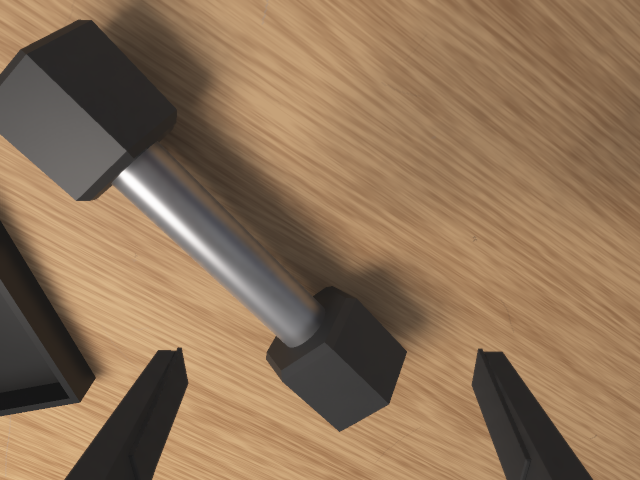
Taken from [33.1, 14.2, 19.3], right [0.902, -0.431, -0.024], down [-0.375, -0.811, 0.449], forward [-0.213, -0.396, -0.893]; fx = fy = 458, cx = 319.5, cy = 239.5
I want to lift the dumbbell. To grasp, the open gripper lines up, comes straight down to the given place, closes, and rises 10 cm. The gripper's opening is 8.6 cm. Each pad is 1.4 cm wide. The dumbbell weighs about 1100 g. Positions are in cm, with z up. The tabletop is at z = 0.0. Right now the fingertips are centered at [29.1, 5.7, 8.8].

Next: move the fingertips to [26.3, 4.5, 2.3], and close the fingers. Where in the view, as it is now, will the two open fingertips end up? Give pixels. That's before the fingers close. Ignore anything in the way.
[188, 302] and [380, 303]

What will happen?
It slips out of the fingers as they lift.

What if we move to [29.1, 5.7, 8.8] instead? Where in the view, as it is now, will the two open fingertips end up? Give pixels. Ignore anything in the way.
[185, 365] and [474, 366]
